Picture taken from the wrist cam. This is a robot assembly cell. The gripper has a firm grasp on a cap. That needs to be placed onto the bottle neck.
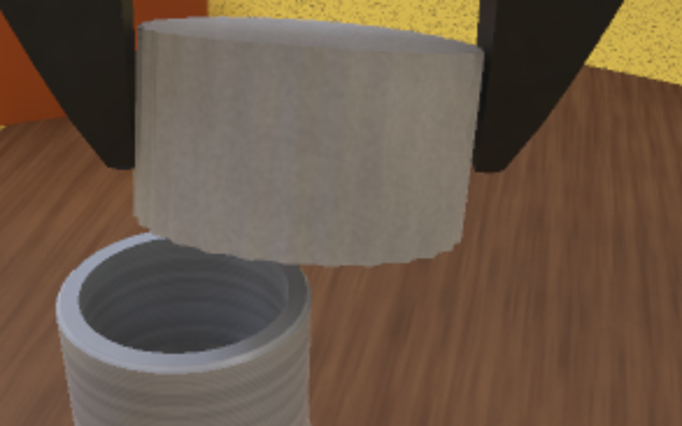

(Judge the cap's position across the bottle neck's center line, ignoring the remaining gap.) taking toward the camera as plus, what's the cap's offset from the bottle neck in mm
+1.7 mm
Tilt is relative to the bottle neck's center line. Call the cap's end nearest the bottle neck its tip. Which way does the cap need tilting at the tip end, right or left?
Right
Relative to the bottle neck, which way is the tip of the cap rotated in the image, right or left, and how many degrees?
Left, 4 degrees
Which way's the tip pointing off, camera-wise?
Toward the camera.
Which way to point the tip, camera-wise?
Away from the camera.
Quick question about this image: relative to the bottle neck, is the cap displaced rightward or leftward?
It's displaced rightward.
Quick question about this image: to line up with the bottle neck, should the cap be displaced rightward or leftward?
It should be displaced leftward.
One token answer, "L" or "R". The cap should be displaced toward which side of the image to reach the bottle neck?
L
